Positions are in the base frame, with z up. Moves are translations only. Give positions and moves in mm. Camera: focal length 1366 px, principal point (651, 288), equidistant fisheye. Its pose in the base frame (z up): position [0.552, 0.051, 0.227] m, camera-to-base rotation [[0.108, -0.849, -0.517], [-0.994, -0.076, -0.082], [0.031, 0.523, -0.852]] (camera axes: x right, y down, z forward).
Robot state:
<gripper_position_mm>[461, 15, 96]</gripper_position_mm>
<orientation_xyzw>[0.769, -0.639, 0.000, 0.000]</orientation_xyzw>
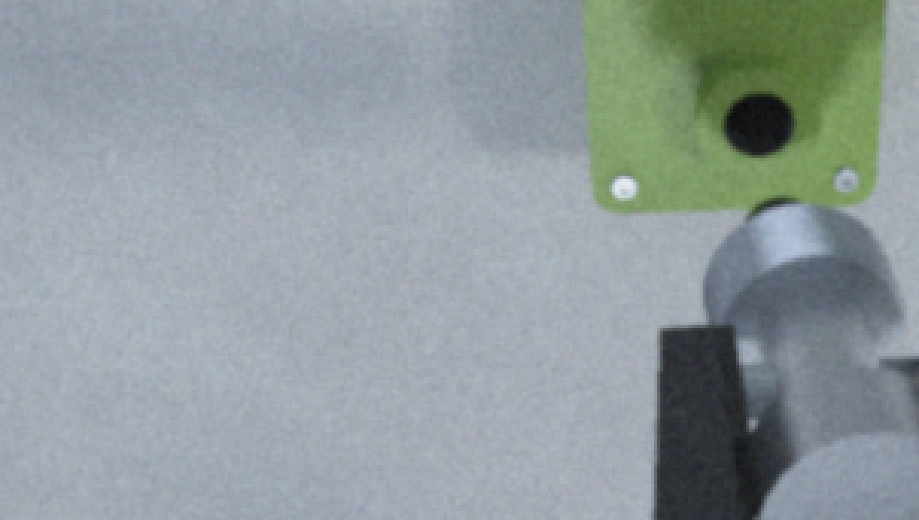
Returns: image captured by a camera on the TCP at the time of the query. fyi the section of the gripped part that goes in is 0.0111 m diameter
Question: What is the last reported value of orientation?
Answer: [0.769, -0.639, 0.000, 0.000]
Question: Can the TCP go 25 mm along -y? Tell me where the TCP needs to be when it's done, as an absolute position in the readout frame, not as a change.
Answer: [461, -10, 96]
